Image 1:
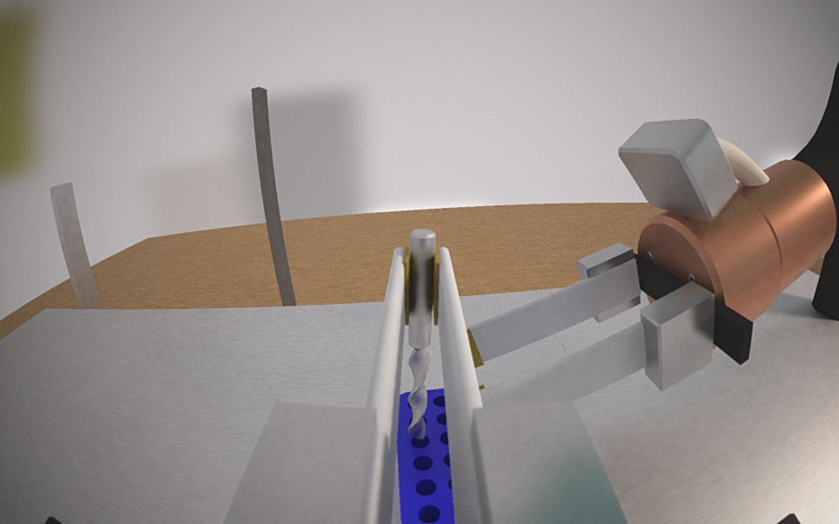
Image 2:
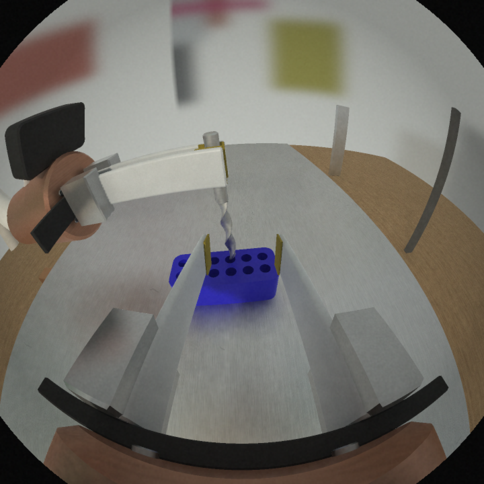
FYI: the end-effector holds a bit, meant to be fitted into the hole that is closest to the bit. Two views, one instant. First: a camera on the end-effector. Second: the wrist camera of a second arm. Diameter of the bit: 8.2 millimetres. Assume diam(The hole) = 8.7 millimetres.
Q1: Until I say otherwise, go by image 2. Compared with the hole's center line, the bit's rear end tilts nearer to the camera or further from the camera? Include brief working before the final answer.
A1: Bottom at [232, 255]
50 mm back along its center line: [222, 205]
If it were straight, that would be at [227, 201]
The difference has a component of 2.9 px nearer to the camera
At about 0.73 px/mm, that's 2.9 / 0.73 = 4.0 mm
Its rear end leans asin(4.0 / 50) = 5° that way, so its bottom points further from the camera
So: Nearer
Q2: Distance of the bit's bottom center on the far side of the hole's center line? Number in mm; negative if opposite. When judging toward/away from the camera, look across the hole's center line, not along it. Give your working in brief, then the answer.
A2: Image 2: bottom at [232, 255], hole at [230, 259]
Image 1: bottom at [416, 435], hole at [420, 441]
Let g be the gap along the axis, d the offset away from image 2's camera, and s the offset to the right in image 2
s ≈ 2.3 mm
In image 2 it looks 2.5 mm out along the axis: 0.7 g + 0.71 d - 0.01 s = 2.5
In image 1 it looks -1.5 mm across the axis (right is positive): -1.0 d - 0.05 s = -1.5
Solving: g = 2.2 mm, d = 1.4 mm
So: 1.4
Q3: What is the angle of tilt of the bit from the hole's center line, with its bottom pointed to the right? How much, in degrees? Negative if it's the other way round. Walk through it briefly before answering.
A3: Bottom at [232, 255]
50 mm back along its center line: [222, 205]
If it were straight, that would be at [227, 201]
The difference has a component of 4.5 px to the left
At about 1.55 px/mm, that's 4.5 / 1.55 = 2.9 mm
Its rear end leans asin(2.9 / 50) = 3° that way, so its bottom points to the right
So: 3
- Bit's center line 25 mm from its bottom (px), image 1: [417, 397]
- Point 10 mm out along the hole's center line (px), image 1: [419, 427]
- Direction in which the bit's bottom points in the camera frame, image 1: [-0.03, 0.93, 0.38]
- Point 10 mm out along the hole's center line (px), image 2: [229, 250]
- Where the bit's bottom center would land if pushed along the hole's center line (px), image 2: [232, 257]
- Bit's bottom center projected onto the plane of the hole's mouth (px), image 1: [416, 438]
